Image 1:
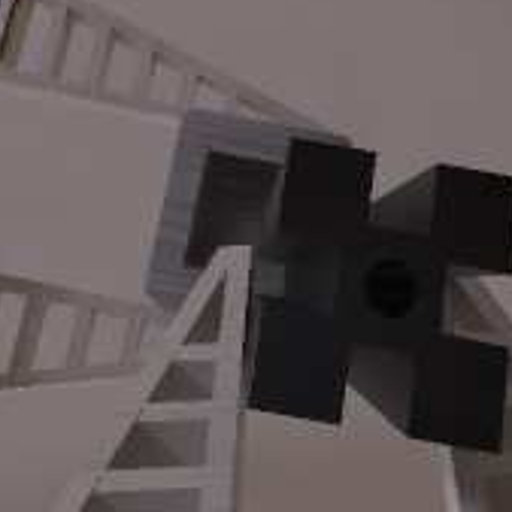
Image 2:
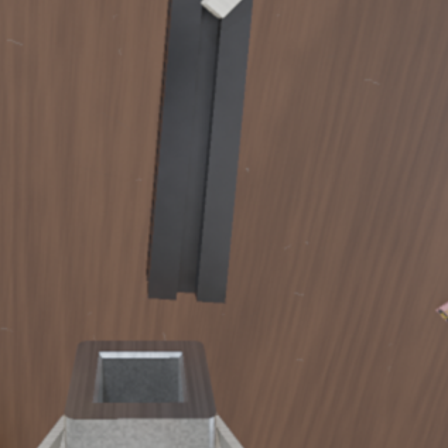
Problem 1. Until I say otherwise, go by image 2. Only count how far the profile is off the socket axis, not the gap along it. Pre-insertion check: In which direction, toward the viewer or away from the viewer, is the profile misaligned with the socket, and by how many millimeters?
Away from the viewer, 10.3 mm
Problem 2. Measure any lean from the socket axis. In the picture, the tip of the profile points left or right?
left
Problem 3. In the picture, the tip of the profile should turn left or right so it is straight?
right
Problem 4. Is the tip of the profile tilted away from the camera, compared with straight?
No
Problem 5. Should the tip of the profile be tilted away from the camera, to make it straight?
Yes
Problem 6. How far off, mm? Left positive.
-8.2 mm
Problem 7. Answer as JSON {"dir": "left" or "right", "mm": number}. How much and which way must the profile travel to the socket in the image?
{"dir": "left", "mm": 8.2}
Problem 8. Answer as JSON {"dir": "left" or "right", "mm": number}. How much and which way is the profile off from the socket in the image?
{"dir": "right", "mm": 8.2}
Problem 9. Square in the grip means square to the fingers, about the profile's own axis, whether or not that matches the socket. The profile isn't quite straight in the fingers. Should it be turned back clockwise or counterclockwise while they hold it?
It should be turned back counterclockwise, 11.4 degrees.
